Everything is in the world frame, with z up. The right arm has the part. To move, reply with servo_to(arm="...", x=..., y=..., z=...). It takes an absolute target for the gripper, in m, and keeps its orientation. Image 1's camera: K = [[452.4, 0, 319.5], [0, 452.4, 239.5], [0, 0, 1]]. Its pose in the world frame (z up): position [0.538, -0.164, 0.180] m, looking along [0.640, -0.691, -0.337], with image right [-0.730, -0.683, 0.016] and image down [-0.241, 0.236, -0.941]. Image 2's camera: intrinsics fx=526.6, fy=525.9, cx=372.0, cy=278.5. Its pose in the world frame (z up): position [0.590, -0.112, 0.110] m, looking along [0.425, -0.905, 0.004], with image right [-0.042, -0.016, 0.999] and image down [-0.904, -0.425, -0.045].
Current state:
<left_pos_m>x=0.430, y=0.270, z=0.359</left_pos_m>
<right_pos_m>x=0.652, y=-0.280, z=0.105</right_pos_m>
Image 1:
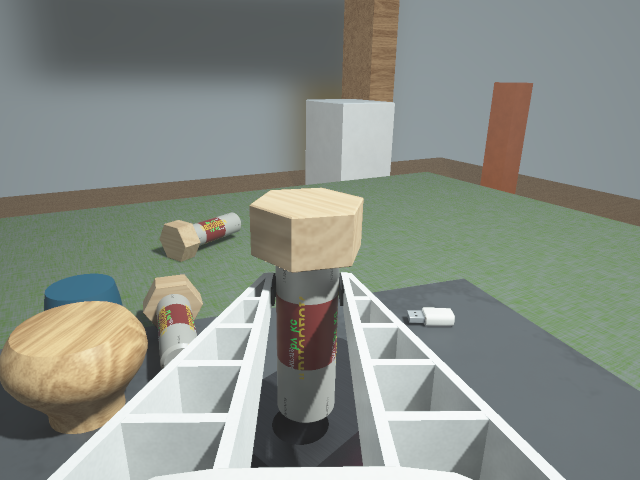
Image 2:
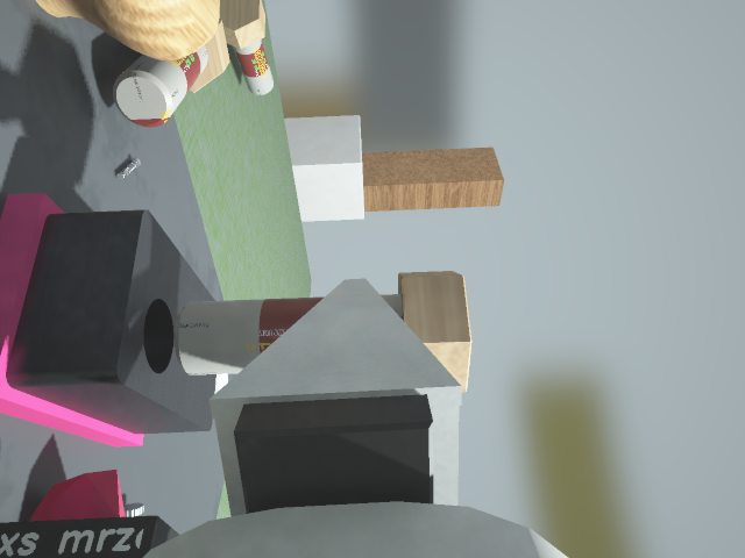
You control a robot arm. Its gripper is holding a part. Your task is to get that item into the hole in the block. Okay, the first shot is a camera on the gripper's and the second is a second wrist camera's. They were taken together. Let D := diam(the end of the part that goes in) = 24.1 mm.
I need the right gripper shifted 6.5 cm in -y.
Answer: servo_to(arm="right", x=0.652, y=-0.345, z=0.105)
